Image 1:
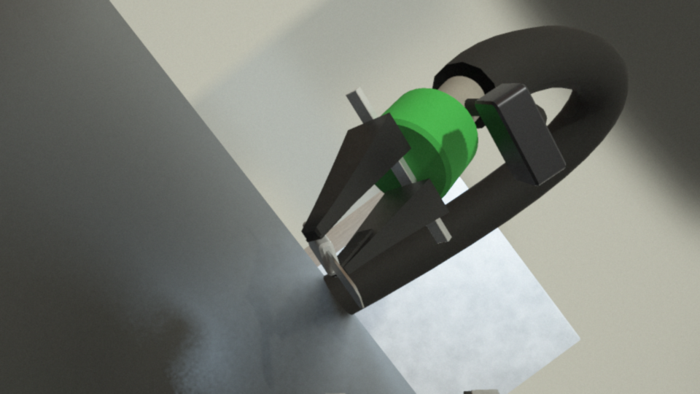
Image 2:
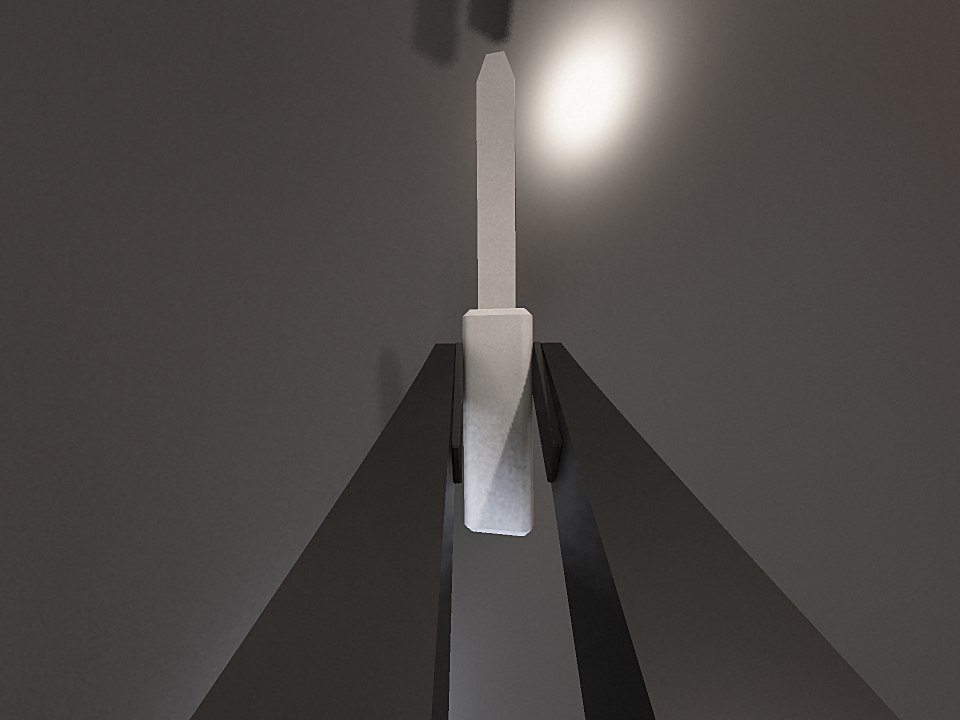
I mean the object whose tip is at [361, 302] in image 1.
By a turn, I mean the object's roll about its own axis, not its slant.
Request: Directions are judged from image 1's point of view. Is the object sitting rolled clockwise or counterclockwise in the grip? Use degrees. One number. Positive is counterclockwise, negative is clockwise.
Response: -15
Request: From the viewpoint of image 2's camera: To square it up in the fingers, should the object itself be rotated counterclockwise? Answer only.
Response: no
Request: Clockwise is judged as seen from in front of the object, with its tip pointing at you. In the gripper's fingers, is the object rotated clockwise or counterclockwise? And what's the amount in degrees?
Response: clockwise, 15 degrees
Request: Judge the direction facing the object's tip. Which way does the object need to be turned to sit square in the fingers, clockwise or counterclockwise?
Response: counterclockwise
